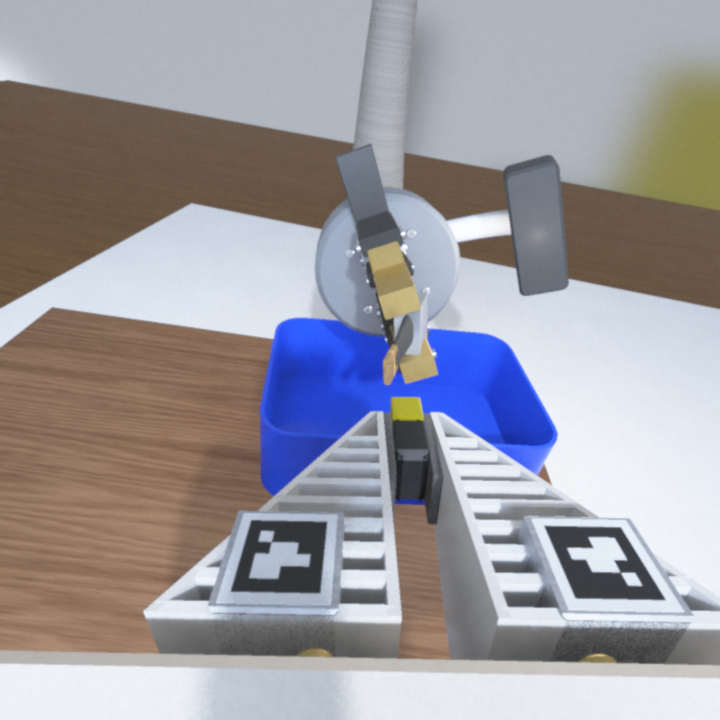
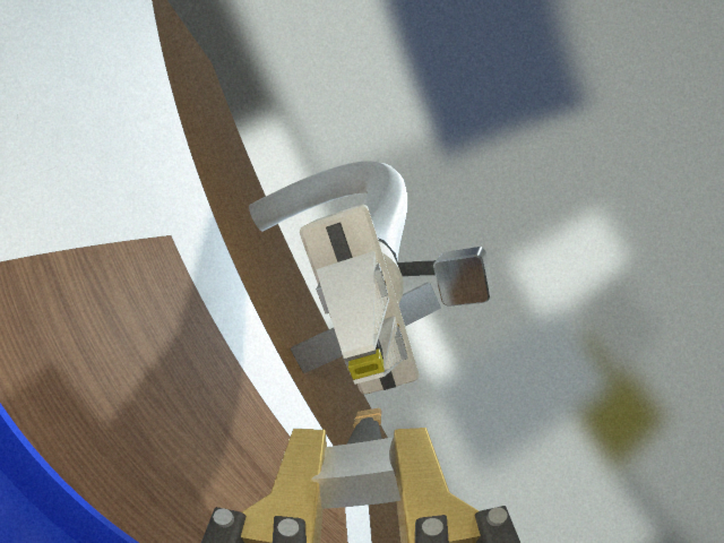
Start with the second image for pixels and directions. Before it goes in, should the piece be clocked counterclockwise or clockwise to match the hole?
counterclockwise
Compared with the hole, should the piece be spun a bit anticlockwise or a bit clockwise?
anticlockwise
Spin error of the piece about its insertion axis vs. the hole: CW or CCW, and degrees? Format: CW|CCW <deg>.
CW 5
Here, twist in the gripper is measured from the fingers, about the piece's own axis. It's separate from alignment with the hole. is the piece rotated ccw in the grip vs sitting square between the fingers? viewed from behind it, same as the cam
yes
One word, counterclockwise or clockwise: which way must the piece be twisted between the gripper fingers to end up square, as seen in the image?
clockwise
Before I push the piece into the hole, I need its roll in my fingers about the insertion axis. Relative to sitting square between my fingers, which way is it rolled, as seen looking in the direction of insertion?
Counterclockwise
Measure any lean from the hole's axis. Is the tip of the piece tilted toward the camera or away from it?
away
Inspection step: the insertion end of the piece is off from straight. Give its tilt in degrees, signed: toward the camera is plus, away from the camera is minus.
-16°
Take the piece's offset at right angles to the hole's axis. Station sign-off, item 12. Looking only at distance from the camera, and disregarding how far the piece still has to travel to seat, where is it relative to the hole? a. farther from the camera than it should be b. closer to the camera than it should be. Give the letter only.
a
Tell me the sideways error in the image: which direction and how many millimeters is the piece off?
Right, 1.0 mm
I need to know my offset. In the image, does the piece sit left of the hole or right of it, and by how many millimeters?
Right of it, 1.0 mm
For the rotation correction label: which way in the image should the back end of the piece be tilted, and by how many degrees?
Right, 4°
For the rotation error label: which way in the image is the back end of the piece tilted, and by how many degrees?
Left, 4°
